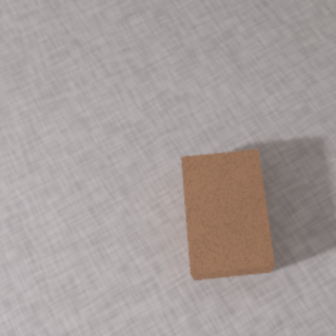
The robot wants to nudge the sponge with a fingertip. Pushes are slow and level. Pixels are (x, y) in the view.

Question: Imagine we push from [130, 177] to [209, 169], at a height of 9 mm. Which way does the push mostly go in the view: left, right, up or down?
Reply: right

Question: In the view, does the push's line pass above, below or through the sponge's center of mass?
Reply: Above it

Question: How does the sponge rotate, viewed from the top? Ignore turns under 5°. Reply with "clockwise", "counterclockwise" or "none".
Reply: clockwise
